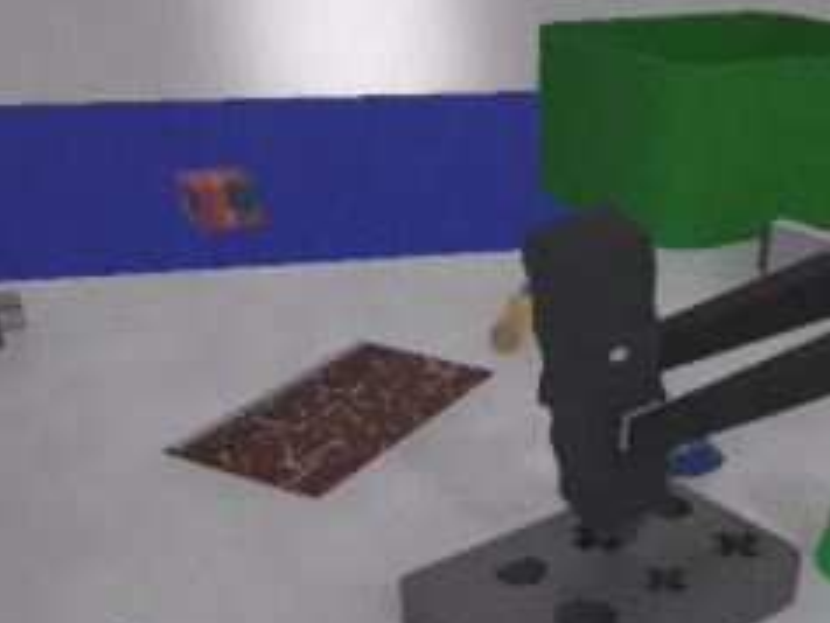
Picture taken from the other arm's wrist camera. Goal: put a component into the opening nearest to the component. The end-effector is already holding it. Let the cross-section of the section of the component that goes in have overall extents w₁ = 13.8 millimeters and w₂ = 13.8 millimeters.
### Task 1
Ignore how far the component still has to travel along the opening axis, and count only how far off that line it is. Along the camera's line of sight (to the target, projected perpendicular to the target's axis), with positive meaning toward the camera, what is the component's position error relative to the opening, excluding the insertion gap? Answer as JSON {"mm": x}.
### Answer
{"mm": 3.1}
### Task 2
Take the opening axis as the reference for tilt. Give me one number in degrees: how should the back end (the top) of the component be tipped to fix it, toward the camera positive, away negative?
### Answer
-9°
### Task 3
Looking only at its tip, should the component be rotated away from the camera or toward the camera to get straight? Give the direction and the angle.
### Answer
Toward the camera, 9°
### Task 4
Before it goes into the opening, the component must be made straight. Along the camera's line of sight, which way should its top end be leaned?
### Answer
Away from the camera
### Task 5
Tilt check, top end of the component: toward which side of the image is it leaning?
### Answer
Left
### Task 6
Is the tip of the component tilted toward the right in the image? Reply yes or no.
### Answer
yes
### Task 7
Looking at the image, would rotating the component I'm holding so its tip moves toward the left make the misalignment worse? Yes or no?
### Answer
No
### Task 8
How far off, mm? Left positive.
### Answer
-4.9 mm
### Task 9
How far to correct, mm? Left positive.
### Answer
4.9 mm
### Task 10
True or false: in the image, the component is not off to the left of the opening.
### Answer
True
